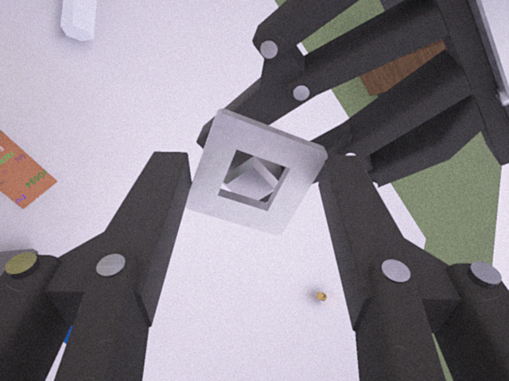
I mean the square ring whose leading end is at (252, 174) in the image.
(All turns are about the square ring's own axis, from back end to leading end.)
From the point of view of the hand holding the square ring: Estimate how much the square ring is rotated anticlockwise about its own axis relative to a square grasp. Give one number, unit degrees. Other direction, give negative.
-21
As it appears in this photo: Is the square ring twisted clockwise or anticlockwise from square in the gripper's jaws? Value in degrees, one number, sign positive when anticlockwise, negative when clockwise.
-21
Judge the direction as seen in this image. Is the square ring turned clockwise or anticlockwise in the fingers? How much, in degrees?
Clockwise, 21°
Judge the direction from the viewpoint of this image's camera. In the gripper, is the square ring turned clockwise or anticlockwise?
Clockwise
